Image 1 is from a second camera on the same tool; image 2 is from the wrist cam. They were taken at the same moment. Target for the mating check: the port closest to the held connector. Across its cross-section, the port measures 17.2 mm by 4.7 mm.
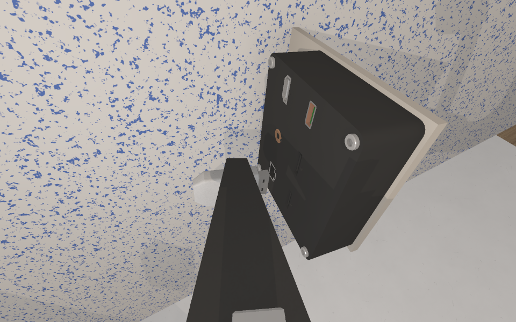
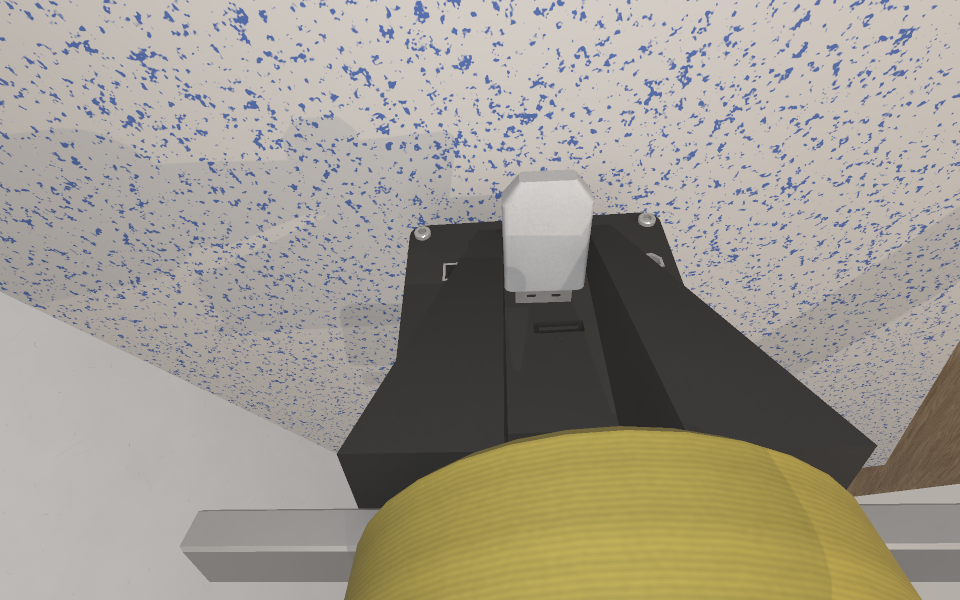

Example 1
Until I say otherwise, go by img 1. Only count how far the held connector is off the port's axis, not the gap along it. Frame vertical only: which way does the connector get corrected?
Toward the top

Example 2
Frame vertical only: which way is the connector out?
Toward the bottom

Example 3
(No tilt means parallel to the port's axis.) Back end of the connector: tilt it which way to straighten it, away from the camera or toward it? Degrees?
Toward the camera, 4°

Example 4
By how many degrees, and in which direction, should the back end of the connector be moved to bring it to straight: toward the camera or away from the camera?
4°, toward the camera

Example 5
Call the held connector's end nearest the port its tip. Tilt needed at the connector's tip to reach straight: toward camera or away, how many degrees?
Away, 4°

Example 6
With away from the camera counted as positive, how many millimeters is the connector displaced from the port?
2.9 mm

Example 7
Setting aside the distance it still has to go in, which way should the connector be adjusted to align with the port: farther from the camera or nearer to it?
Nearer

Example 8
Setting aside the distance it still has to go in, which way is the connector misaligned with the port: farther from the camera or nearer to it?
Farther

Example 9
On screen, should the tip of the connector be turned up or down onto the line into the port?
up

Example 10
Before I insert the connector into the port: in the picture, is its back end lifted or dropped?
Lifted

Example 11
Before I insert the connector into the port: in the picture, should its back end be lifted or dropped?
Dropped
